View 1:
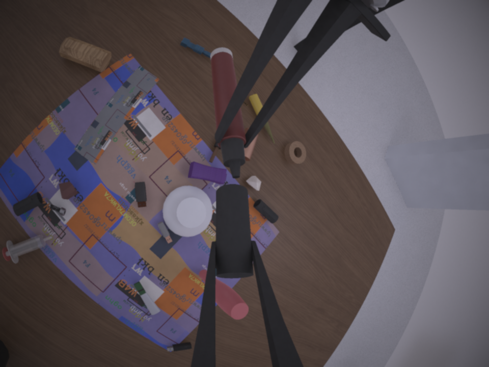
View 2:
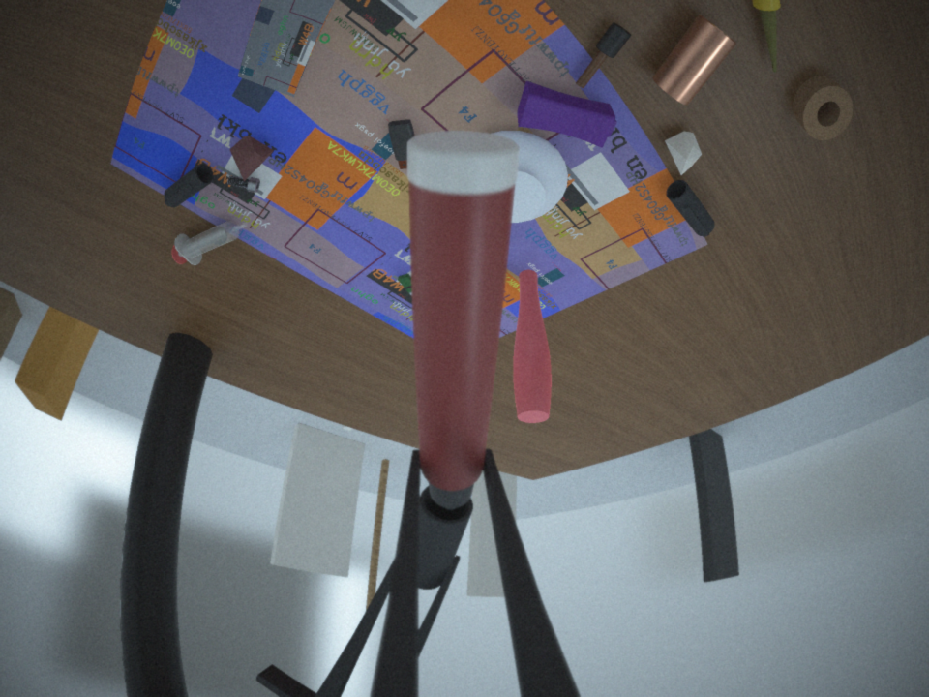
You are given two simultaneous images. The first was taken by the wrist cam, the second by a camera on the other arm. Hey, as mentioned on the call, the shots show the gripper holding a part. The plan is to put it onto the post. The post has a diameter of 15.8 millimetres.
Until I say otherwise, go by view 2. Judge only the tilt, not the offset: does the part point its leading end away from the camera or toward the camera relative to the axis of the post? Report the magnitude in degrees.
Away, 10°
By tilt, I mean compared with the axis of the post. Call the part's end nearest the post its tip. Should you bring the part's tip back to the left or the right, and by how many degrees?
The left, 10°
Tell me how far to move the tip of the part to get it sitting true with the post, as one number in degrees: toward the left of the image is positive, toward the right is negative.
10°
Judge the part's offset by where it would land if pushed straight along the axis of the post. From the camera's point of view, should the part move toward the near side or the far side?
Toward the near side.
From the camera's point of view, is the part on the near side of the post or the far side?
The far side.
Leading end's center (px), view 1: (231, 192)
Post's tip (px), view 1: (236, 177)
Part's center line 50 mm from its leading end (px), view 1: (234, 270)
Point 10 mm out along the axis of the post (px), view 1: (238, 192)
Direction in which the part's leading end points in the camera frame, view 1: [-0.05, -0.85, 0.53]
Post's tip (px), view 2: (450, 504)
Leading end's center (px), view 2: (446, 501)
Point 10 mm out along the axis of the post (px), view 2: (450, 517)
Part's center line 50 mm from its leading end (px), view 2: (426, 567)
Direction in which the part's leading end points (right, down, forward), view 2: [0.21, -0.85, -0.49]
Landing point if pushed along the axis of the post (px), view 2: (447, 490)
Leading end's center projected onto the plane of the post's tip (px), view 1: (230, 180)
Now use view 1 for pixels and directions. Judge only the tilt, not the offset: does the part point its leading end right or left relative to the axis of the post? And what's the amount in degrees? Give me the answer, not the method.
Right, 4°
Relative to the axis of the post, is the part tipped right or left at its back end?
Left
